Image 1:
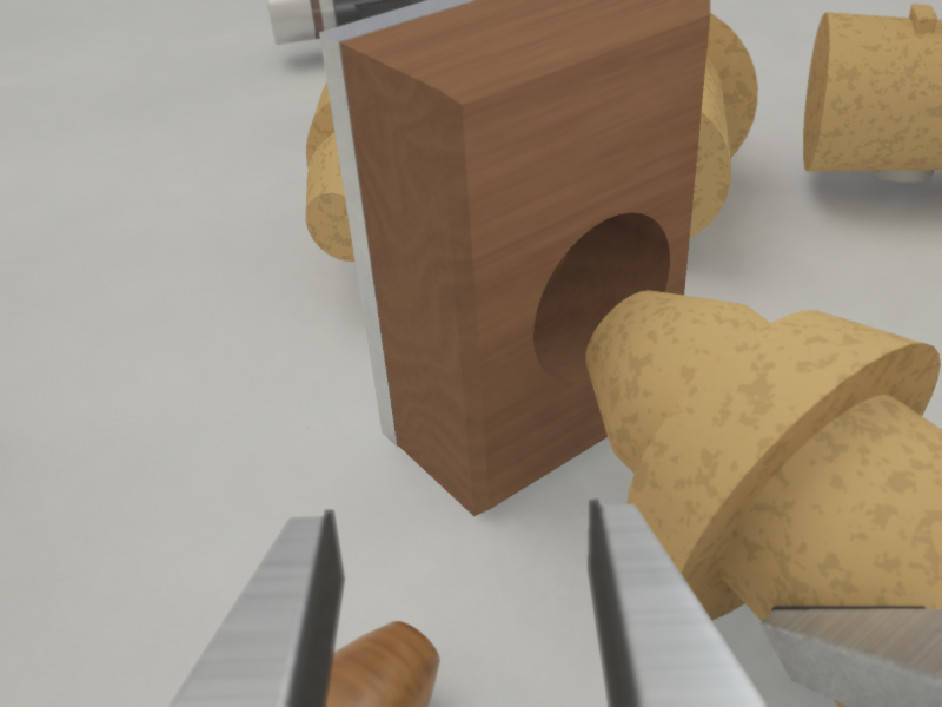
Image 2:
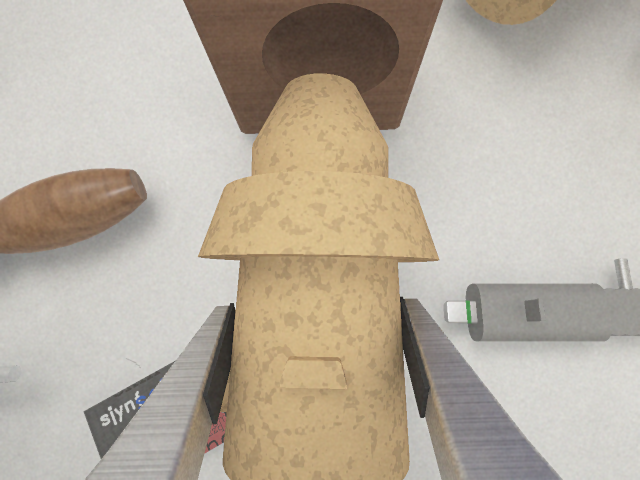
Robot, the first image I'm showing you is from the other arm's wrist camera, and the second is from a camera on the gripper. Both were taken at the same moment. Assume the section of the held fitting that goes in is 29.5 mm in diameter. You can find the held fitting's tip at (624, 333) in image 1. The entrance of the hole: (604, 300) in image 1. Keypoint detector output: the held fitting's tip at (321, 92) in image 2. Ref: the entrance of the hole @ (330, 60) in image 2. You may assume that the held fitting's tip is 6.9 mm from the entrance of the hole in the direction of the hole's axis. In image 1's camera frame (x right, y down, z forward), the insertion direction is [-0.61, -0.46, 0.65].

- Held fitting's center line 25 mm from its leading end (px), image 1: (742, 434)
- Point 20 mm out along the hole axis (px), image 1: (698, 357)
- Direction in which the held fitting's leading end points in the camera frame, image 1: [-0.58, -0.59, 0.57]
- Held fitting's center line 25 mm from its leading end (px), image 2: (319, 202)
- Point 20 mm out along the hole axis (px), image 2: (332, 141)
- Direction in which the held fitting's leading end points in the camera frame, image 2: [0.01, -1.00, 0.08]
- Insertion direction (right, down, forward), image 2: [-0.02, -0.97, 0.24]
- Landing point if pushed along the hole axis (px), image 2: (320, 65)
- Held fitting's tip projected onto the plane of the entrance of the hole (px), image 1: (594, 314)
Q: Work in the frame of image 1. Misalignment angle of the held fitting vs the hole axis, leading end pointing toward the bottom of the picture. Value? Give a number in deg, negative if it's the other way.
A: -7.7
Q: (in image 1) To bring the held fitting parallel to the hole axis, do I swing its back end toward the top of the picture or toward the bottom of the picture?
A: Up
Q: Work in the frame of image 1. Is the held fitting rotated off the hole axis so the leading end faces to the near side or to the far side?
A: Near side
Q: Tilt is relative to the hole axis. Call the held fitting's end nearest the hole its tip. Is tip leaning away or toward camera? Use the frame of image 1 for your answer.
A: toward
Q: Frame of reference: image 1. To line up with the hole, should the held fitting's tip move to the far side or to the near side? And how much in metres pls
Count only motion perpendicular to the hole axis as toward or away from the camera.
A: 0.000 m
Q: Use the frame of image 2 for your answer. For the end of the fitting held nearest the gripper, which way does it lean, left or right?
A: left
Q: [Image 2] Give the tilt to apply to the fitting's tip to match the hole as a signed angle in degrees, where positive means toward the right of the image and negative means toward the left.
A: -2.2°
